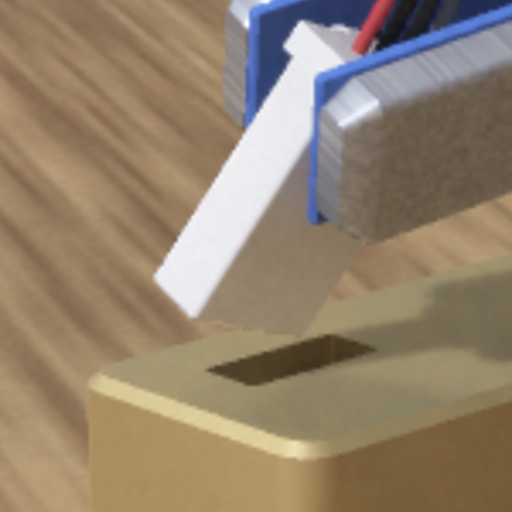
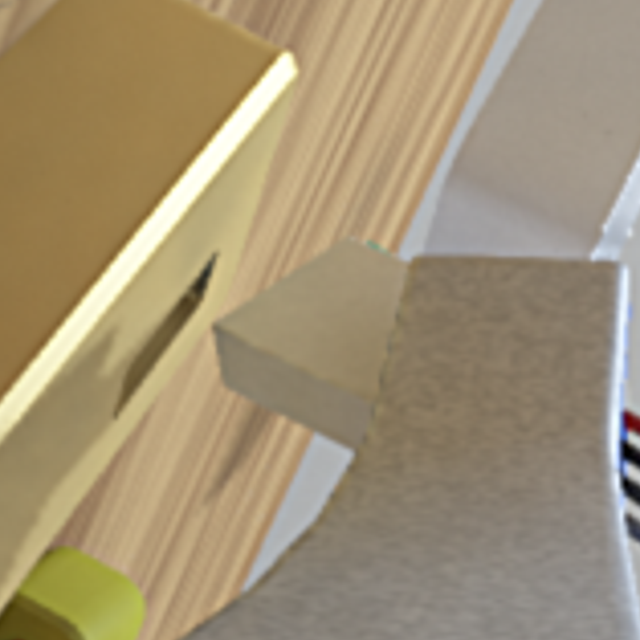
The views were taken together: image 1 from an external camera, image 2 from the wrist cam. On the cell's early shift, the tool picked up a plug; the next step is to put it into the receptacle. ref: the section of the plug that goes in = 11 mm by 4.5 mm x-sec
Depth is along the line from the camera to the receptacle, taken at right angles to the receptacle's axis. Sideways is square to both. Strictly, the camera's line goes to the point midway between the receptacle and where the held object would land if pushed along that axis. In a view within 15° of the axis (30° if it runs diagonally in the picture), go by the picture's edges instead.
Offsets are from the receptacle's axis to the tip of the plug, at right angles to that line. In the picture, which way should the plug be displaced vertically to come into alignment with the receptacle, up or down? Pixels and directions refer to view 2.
Down

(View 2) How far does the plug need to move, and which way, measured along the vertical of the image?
4 mm toward the bottom

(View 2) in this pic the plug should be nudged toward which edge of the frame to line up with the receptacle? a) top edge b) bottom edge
b

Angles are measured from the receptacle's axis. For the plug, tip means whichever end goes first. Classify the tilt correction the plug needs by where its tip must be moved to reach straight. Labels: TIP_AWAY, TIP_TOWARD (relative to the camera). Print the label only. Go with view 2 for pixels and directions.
TIP_TOWARD

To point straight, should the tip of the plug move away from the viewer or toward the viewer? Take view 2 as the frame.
toward

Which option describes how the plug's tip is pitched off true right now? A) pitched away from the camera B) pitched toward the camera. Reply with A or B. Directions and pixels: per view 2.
A

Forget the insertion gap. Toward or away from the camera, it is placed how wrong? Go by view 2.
Too far away from the camera

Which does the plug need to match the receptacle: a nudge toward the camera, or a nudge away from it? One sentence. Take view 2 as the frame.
It needs a nudge toward the camera.

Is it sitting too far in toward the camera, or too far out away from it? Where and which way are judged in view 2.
Too far out away from it

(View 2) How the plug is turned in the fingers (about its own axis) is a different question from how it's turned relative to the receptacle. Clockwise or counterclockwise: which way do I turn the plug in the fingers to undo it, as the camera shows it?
clockwise
